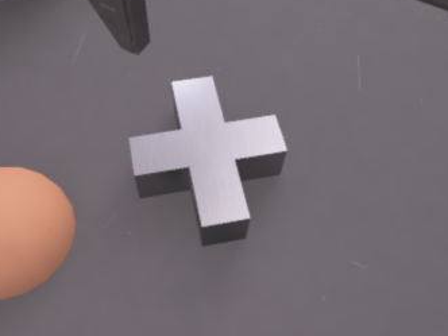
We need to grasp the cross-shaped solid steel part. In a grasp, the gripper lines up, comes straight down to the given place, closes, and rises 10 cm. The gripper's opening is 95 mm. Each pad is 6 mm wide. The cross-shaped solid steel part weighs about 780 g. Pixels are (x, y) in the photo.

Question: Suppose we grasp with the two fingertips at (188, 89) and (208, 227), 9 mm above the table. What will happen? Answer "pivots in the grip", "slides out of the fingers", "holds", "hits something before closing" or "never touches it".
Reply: hits something before closing
